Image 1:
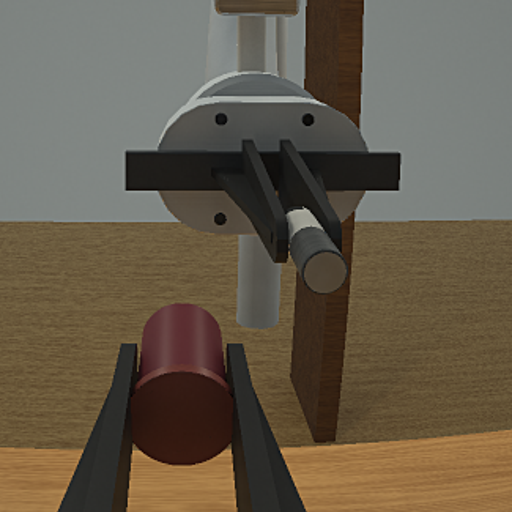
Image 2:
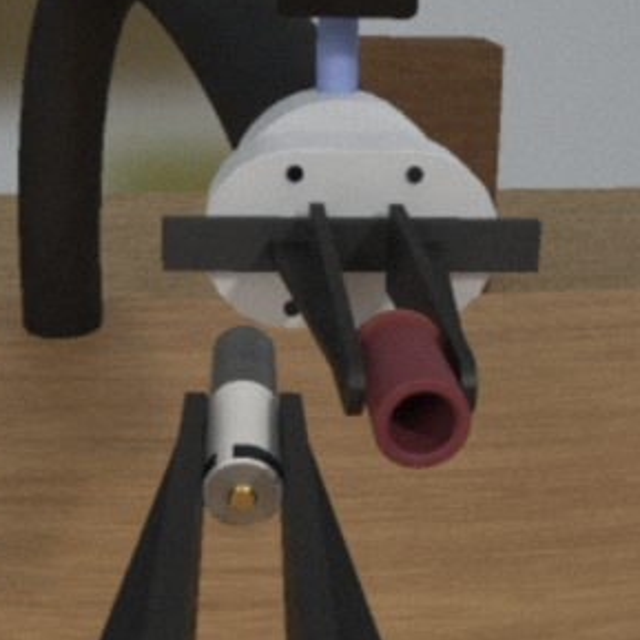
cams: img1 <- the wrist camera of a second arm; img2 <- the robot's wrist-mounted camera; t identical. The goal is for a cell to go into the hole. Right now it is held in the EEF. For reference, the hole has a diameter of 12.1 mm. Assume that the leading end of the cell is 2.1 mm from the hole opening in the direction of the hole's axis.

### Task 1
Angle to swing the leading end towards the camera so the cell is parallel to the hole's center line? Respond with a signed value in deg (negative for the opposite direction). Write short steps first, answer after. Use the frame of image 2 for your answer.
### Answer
Leading end at [243, 353]
30 mm back along its center line: [242, 441]
If it were straight, that would be at [244, 430]
The difference has a component of 11.3 px farther from the camera
At about 6.44 px/mm, that's 11.3 / 6.44 = 1.8 mm
Its tail end leans asin(1.8 / 30) = 3° that way, so its leading end points closer to the camera
=> -3
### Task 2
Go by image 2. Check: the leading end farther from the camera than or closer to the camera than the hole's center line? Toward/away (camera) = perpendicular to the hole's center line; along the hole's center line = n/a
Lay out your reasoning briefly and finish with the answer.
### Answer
Image 2: leading end at [243, 353], hole at [423, 425]
Image 1: leading end at [325, 272], hole at [181, 338]
Let g be the gap along the axis, d the offset away from image 2's camera, and s the offset to the right in image 2
s ≈ -27.3 mm
In image 2 it looks -21.8 mm out along the axis: 0.45 g + 0.88 d + 0.15 s = -21.8
In image 1 it looks 14.0 mm out along the axis: 0.44 g - 0.87 d + 0.21 s = 14.0
Solving: g = 2.5 mm, d = -21.4 mm
=> closer
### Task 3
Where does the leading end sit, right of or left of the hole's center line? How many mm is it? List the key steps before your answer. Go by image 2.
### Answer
Leading end at [243, 353], hole at [423, 425]
Gap along the axis ≈ 2.1 mm
Pushed straight in, it lands at [243, 348]
Its miss has a component of 159.4 px left
Scale that way ≈ 5.85 px/mm
Offset = 159.4 / 5.85 = 27.2 mm
=> left, 27.2 mm
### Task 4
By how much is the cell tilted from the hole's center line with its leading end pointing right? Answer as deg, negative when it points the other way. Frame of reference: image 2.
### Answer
1
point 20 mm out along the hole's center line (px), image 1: [181, 302]
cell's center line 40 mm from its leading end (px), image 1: [298, 228]
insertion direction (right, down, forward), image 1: [0.00, 0.25, -0.97]
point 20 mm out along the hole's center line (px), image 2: [443, 478]
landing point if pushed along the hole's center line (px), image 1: [327, 276]
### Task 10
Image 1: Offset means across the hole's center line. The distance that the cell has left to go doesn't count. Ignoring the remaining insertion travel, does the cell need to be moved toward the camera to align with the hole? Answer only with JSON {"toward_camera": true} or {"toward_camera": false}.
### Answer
{"toward_camera": false}
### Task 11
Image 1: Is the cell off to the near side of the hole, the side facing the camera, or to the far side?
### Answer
near
